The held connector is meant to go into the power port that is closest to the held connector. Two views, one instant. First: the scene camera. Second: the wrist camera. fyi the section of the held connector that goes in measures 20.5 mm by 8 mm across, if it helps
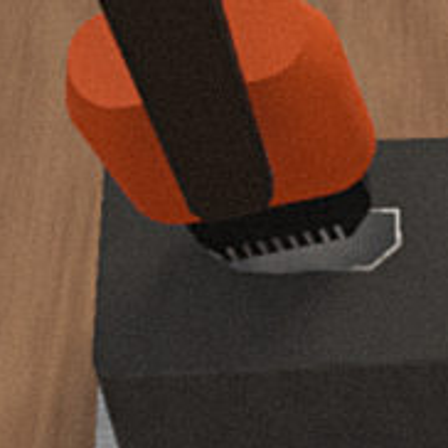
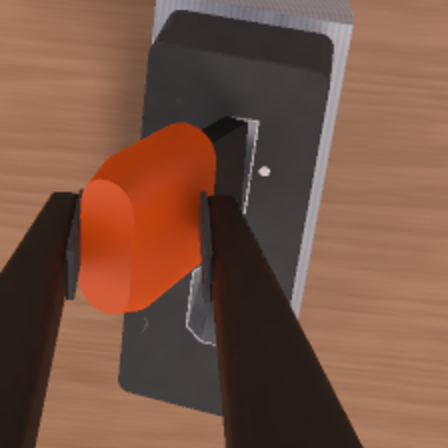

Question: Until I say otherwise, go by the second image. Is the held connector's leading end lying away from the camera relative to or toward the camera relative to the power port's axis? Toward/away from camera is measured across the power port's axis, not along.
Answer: toward
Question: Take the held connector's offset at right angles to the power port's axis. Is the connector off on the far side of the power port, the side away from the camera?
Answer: No
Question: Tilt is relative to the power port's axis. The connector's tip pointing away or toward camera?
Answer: away
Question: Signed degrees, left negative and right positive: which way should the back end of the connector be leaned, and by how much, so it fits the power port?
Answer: +20.8°
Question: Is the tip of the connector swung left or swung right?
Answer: It's swung right.
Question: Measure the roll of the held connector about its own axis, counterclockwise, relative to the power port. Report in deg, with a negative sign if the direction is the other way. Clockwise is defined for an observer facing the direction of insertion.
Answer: 5.5
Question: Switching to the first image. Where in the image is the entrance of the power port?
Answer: (305, 242)
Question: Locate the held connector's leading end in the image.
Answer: (284, 218)
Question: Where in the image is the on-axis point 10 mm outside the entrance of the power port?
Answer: (297, 180)
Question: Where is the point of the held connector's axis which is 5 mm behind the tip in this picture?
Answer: (274, 200)
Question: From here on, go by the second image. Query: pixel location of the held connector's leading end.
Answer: (226, 166)
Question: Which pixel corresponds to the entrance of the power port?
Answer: (229, 163)
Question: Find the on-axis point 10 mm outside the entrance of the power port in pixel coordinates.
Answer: (221, 191)
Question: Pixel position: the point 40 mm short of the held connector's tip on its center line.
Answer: (107, 245)
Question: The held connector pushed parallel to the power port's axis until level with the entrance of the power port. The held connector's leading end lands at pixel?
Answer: (229, 155)
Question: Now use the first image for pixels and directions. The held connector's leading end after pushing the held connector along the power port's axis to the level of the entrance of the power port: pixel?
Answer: (288, 244)
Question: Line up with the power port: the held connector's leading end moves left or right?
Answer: right
